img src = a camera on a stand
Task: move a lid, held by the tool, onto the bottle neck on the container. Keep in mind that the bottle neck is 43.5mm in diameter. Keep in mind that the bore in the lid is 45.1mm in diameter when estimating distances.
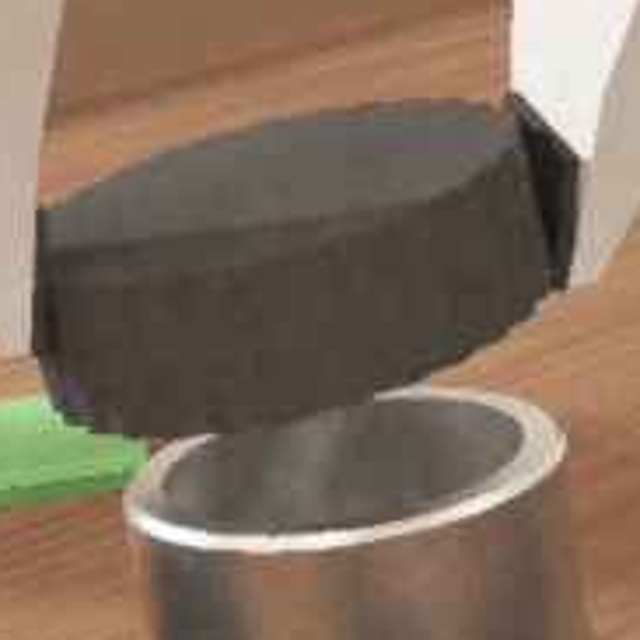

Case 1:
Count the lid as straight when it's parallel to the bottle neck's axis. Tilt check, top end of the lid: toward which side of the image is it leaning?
Left
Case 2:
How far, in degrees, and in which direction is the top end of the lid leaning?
6° to the left
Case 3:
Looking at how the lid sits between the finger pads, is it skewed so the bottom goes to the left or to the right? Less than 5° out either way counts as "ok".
Right
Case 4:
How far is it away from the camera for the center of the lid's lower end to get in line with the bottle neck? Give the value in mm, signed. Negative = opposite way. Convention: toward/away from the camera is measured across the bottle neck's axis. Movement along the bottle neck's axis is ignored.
-7.9
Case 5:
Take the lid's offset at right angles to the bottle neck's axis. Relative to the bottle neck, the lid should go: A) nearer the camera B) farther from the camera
A
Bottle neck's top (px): (343, 457)
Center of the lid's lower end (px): (301, 333)
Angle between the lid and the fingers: 20°
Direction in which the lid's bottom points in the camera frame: [0.24, 0.91, 0.34]
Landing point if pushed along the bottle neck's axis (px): (317, 436)
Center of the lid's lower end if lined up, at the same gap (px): (327, 352)
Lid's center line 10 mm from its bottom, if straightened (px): (286, 235)
